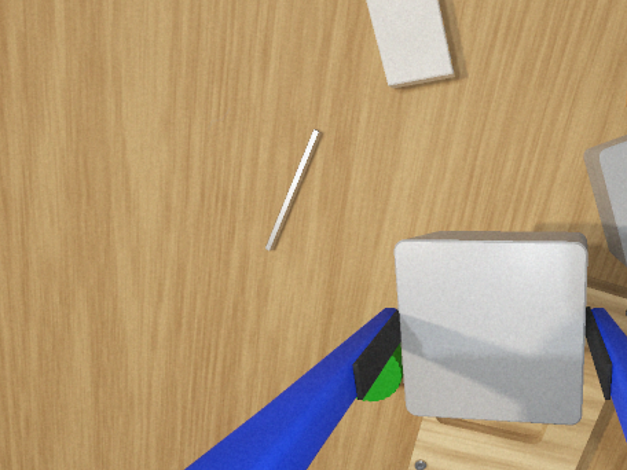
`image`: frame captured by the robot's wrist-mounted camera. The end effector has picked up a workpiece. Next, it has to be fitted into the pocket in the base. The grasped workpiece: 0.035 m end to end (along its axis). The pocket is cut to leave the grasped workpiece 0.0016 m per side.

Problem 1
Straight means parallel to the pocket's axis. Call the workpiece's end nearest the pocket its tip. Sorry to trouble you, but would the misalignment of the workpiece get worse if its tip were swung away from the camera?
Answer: Yes

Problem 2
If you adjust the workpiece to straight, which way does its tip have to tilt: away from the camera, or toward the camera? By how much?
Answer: Toward the camera, 6 degrees

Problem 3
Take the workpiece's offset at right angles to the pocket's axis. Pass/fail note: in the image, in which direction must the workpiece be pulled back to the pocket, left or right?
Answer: Left

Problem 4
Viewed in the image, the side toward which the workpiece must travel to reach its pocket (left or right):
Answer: Left

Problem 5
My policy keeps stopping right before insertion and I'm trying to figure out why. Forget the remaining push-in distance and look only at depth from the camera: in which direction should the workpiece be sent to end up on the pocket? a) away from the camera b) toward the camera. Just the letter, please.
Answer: a

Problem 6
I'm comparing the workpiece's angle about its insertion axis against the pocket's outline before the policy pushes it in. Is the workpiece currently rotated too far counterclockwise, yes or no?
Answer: Yes.

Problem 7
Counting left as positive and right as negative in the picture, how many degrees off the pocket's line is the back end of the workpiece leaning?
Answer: 11°
